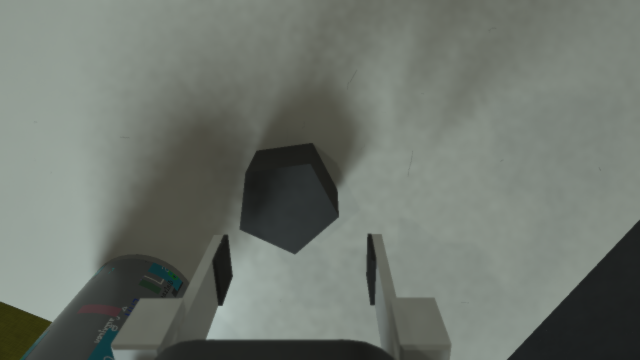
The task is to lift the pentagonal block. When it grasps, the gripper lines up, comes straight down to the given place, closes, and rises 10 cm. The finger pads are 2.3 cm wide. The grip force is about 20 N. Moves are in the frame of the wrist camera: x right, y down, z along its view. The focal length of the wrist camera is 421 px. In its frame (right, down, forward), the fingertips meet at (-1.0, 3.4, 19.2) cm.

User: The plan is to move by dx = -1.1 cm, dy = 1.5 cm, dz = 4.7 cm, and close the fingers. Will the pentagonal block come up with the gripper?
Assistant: No

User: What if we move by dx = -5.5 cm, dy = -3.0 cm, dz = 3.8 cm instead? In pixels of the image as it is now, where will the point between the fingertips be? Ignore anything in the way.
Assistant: (200, 188)

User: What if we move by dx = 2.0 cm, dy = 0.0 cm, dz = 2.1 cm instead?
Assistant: (339, 247)
